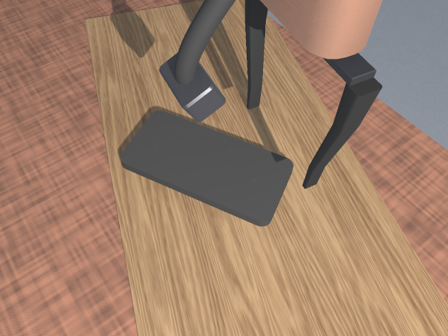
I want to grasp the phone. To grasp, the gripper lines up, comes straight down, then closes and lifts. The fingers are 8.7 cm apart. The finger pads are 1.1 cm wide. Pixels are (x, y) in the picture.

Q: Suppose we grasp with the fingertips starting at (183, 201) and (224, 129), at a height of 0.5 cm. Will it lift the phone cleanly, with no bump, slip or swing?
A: Yes
